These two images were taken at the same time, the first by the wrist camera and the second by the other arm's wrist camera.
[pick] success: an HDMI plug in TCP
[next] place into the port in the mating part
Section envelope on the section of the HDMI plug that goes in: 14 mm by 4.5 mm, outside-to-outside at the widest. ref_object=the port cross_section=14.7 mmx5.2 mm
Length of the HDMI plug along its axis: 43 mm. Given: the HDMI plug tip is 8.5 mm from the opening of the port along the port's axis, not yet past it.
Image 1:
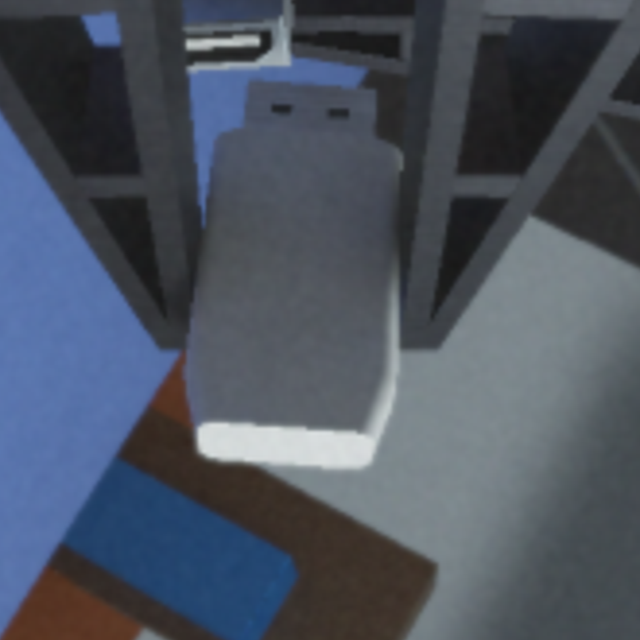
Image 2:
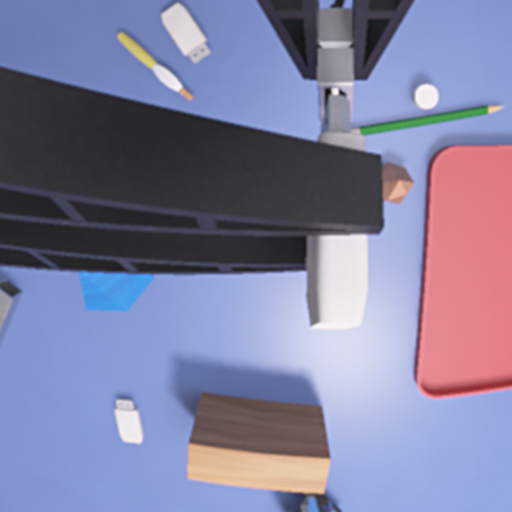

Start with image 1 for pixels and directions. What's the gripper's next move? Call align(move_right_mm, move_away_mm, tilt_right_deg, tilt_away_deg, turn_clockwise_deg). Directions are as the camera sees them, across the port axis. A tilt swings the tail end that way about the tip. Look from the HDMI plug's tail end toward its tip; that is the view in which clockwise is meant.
align(-11.7, 2.0, 2, 0, -9)
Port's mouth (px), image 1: (210, 48)
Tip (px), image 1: (311, 96)
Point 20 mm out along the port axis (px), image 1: (197, 181)
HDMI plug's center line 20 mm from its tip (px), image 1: (300, 241)
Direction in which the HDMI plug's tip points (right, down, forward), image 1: [0.05, -0.86, 0.51]
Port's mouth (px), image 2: (335, 104)
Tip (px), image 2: (335, 111)
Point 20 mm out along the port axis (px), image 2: (335, 183)
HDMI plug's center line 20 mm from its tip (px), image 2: (335, 204)
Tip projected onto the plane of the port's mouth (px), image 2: (335, 76)
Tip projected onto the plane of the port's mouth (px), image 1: (312, 42)
